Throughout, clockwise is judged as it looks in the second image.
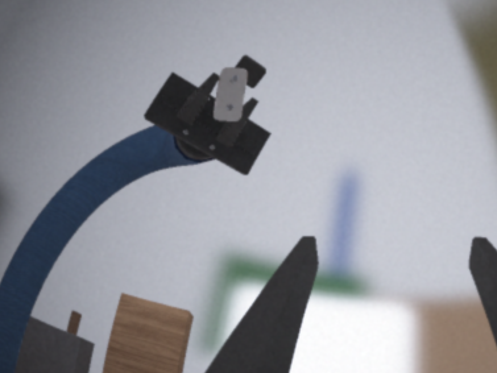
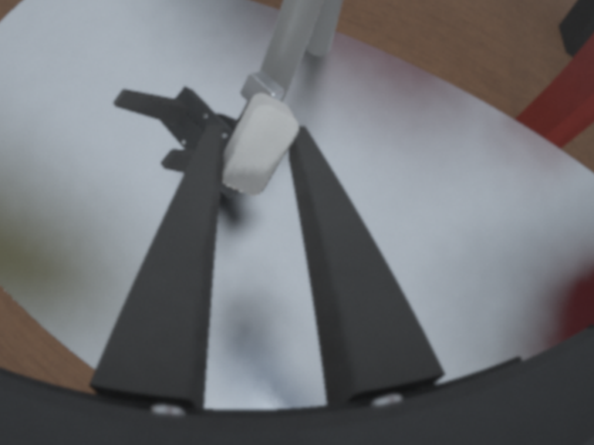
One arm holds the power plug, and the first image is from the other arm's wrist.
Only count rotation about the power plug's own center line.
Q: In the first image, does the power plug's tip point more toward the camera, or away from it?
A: Toward
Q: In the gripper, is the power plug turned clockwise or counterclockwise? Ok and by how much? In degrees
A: 27° clockwise
